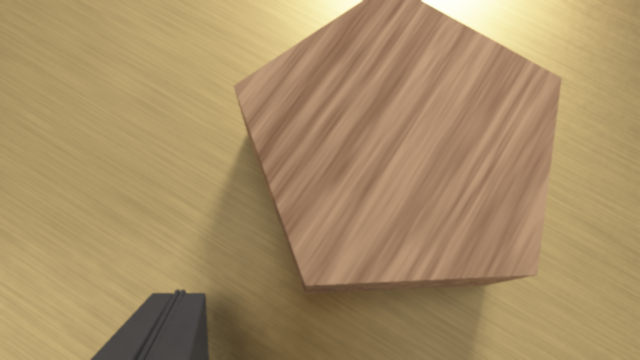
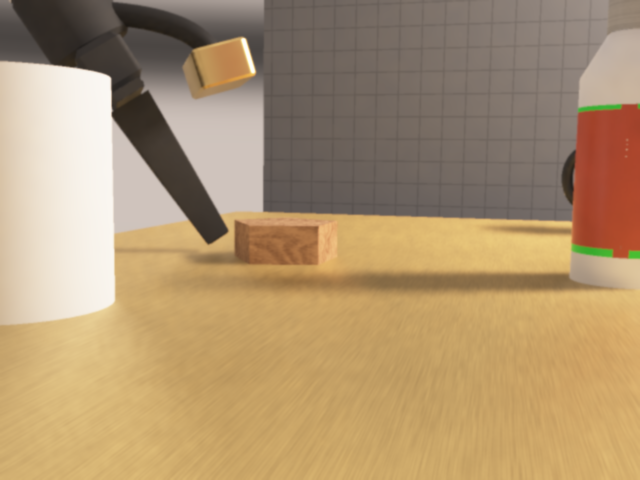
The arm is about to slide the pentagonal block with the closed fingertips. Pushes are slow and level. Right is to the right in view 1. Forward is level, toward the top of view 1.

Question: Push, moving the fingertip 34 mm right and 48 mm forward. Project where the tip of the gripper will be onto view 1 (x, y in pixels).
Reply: [352, 105]

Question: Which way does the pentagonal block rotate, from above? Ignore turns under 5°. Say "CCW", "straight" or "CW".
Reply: CW
